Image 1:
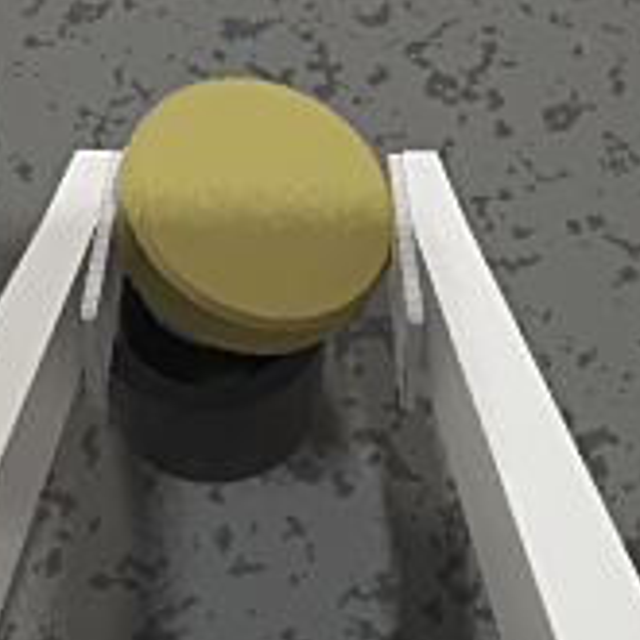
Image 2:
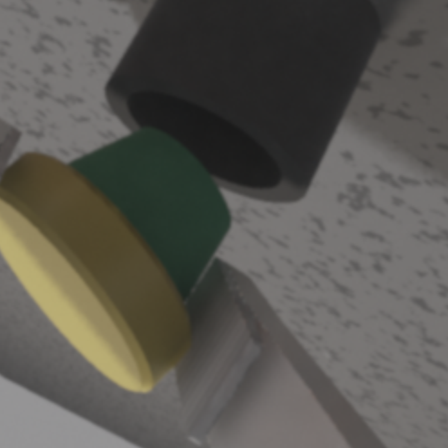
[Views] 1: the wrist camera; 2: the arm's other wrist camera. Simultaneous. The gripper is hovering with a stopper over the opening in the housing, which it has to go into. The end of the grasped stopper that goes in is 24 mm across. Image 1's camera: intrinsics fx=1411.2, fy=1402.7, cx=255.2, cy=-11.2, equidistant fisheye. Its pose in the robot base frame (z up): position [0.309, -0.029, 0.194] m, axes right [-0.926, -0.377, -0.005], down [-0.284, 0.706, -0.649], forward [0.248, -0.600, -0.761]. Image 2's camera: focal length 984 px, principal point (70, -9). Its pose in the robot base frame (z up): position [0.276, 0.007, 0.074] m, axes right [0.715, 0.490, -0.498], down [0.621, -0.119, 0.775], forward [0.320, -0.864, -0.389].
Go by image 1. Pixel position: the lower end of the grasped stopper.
(206, 280)
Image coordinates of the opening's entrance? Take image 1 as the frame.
(209, 303)
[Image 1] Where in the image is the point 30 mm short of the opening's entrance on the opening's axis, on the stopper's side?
(200, 183)
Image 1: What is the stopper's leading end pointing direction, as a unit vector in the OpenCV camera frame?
[-0.33, 0.59, 0.74]
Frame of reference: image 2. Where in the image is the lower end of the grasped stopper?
(182, 180)
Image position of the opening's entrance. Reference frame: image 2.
(202, 141)
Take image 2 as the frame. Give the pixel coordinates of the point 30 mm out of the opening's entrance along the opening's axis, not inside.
(99, 332)
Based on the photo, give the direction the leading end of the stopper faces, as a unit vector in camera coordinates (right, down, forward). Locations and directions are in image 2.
[0.74, -0.55, 0.38]
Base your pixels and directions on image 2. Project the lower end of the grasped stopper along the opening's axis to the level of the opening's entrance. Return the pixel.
(203, 142)
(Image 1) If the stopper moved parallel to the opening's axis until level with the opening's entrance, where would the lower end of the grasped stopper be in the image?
(207, 303)
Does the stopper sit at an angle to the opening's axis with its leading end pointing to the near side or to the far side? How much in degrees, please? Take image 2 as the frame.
Far side, 5 degrees
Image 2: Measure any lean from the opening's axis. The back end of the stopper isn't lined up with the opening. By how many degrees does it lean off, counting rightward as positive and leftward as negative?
-19°
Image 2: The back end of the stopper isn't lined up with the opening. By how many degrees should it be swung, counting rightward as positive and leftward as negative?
+19°
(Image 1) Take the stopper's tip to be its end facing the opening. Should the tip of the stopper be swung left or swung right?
It should be swung right.
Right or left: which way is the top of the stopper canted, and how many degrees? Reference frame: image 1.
Right, 19 degrees
